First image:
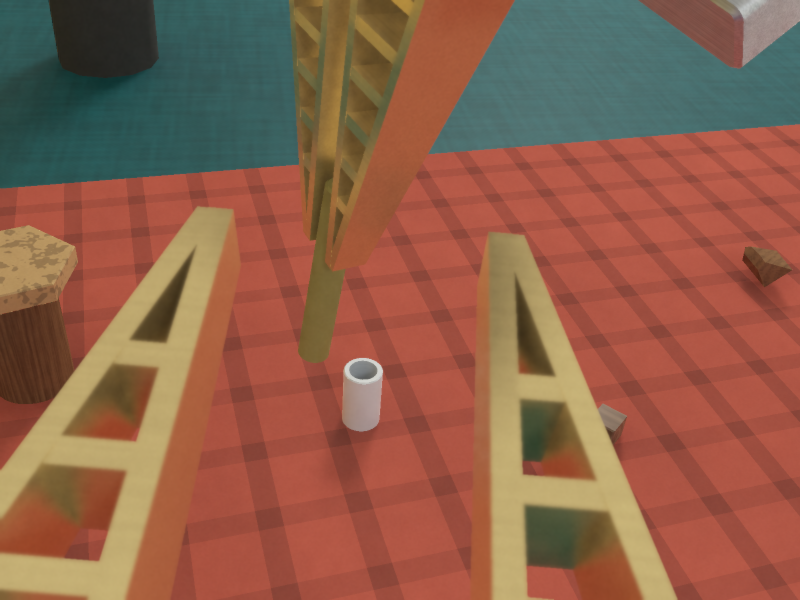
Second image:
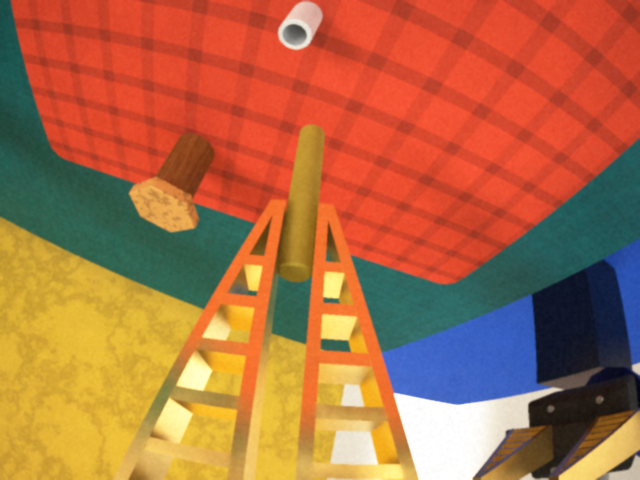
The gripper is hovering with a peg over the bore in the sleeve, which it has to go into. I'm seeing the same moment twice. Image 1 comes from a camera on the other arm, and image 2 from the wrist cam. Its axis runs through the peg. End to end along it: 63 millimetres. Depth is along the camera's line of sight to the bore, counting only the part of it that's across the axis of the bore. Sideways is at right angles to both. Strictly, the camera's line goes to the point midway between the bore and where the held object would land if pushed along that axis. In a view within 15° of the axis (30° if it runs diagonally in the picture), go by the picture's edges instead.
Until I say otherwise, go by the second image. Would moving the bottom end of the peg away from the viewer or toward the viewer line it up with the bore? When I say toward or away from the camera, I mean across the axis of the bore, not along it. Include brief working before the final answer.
The second image: leading end at [312, 133], bore at [294, 35]
The first image: leading end at [313, 353], bore at [363, 370]
Let g be the gap along the axis, d the offset away from the second image's camera, and s the offset to the right in the second image
s ≈ 21.8 mm
In the second image it looks 29.1 mm out along the axis: 0.47 g + 0.87 d - 0.14 s = 29.1
In the first image it looks 4.4 mm out along the axis: 0.75 g - 0.15 d - 0.65 s = 4.4
Solving: g = 29.0 mm, d = 21.3 mm
Answer: toward
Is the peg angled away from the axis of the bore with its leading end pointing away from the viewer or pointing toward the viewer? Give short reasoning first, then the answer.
Leading end at [312, 133]
50 mm back along its center line: [299, 236]
If it were straight, that would be at [279, 241]
The difference has a component of 10.0 px toward the viewer
At about 1.86 px/mm, that's 10.0 / 1.86 = 5.4 mm
Its rear end leans asin(5.4 / 50) = 6° that way, so its leading end points away from the viewer
Answer: away
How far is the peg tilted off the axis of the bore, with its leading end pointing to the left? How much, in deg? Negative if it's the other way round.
5
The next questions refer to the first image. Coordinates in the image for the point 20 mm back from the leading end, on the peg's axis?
[321, 305]
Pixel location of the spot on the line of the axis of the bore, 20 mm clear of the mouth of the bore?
[365, 326]
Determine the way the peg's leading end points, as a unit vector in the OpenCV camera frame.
[-0.19, 0.74, 0.65]
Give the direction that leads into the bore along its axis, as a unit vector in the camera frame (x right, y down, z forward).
[-0.07, 0.79, 0.61]
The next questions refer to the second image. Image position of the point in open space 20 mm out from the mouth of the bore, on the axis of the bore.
[281, 56]
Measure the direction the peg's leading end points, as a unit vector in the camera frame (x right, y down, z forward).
[0.06, -0.79, 0.61]
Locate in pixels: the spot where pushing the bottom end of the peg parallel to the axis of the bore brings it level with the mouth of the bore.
[325, 93]
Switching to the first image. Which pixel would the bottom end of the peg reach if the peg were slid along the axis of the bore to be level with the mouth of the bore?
[312, 420]
